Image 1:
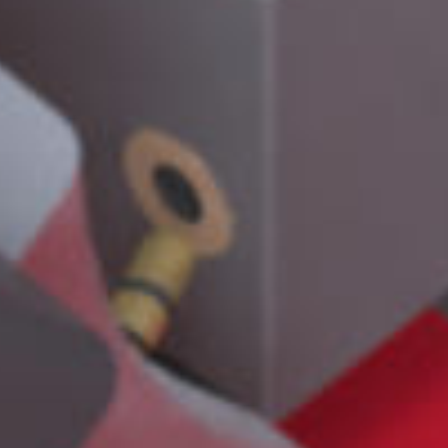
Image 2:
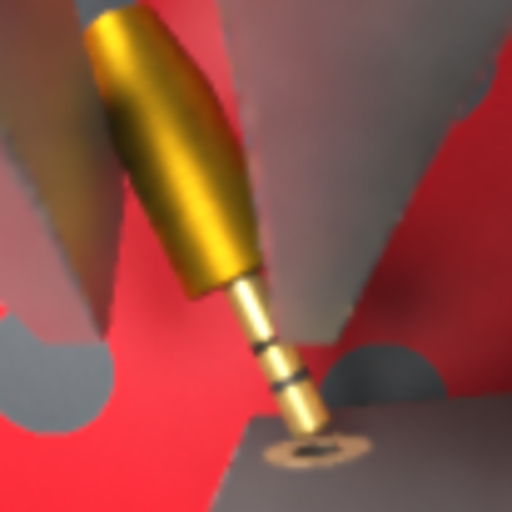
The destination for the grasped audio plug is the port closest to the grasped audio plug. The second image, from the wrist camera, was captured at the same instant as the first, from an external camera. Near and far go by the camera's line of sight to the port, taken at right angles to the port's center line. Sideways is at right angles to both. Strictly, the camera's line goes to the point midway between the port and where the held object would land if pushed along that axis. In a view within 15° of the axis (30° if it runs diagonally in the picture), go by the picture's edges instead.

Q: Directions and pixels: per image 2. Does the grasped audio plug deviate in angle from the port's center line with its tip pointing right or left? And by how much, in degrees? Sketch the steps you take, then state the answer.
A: Tip at [314, 431]
30 mm back along its center line: [151, 93]
If it were straight, that would be at [274, 49]
The difference has a component of 130.7 px left
At about 12.83 px/mm, that's 130.7 / 12.83 = 10.2 mm
Its back end leans asin(10.2 / 30) = 20° that way, so its tip points right
=> Right, 20 degrees
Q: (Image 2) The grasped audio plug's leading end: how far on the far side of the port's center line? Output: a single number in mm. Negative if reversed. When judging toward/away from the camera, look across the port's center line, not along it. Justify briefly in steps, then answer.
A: Image 2: tip at [314, 431], port at [317, 450]
Image 1: tip at [175, 245], port at [178, 193]
Let g be the gap along the axis, d the offset away from image 2's camera, and s the offset to the right in image 2
s ≈ 0.0 mm
In image 2 it looks 1.5 mm out along the axis: 0.97 g + 0.26 d = 1.5
In image 1 it looks 2.3 mm across the axis (down is positive): 0.63 d - 0.78 s = 2.3
Solving: g = 0.6 mm, d = 3.7 mm
=> +3.7
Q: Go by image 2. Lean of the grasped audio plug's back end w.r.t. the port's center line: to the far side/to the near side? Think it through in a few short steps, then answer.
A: If it were straight, the grasped audio plug would be seen about 76° from end-on
It's seen about 85° from end-on
Its back end leans 85 - 76 = 9° to the far side, so its tip points to the near side
=> Far side
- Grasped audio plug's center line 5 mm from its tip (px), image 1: [141, 307]
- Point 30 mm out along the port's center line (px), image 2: [275, 53]
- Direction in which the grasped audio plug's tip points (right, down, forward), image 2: [0.43, 0.90, 0.11]
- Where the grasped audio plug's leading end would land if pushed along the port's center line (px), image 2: [315, 438]
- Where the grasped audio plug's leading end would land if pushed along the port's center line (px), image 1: [182, 239]
